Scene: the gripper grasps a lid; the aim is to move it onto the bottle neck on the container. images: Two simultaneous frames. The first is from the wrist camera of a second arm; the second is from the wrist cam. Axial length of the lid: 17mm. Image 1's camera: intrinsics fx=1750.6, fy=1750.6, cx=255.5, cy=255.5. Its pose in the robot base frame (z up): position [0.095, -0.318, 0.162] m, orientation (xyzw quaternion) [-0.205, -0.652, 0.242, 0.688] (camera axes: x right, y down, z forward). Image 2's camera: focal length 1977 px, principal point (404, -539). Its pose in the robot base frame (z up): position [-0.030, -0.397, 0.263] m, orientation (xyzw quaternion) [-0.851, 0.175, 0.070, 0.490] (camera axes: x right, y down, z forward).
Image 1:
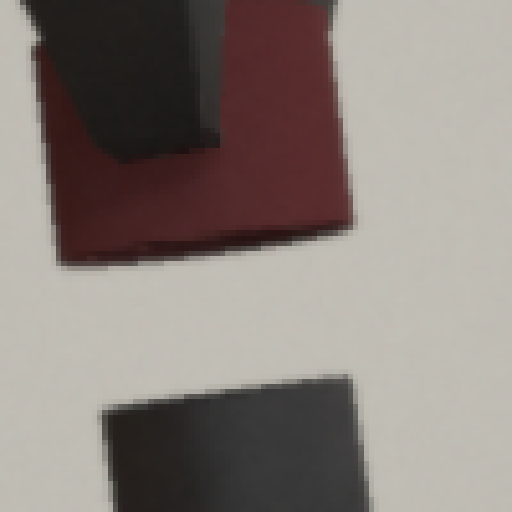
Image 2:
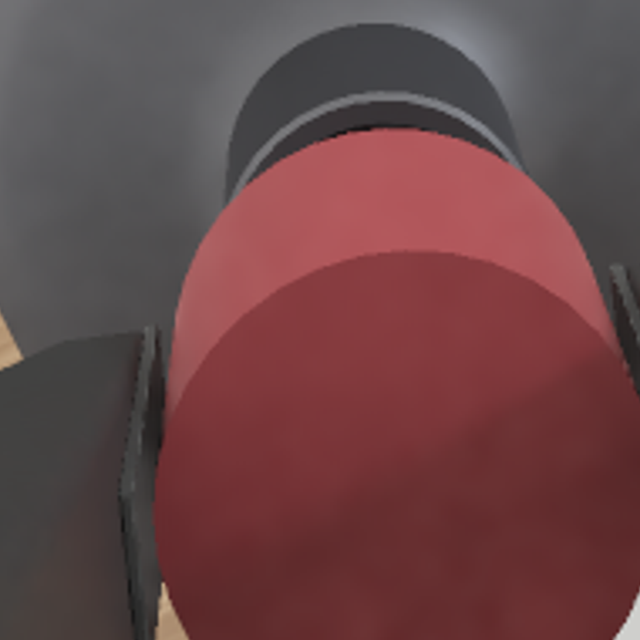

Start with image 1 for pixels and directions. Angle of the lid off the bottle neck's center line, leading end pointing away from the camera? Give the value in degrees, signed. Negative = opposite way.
0
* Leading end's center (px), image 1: (207, 248)
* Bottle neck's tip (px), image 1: (226, 391)
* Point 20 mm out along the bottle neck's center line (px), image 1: (192, 139)
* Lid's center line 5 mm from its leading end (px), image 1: (199, 185)
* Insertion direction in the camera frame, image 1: [0.13, 0.99, -0.06]
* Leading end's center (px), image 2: (389, 341)
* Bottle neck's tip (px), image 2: (383, 257)
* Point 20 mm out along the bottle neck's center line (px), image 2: (401, 416)
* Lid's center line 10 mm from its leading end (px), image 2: (399, 429)
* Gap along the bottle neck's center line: 11.4 mm
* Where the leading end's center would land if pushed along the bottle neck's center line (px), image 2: (379, 257)
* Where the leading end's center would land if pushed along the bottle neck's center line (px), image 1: (226, 391)
